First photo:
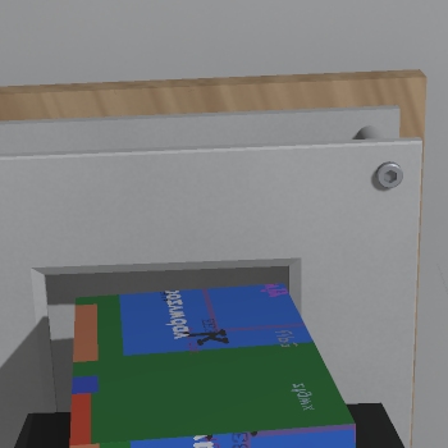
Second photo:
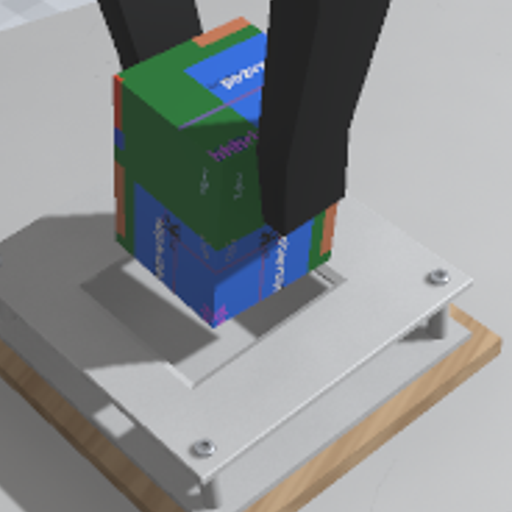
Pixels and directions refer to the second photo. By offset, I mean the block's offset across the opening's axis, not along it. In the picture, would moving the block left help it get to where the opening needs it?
Yes

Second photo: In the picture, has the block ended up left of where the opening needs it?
No

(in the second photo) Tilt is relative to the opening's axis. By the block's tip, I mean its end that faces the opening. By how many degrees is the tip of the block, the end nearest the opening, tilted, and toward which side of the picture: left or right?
8° to the left

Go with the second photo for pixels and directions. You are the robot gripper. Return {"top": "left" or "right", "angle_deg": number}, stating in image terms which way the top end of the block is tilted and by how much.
{"top": "right", "angle_deg": 8}
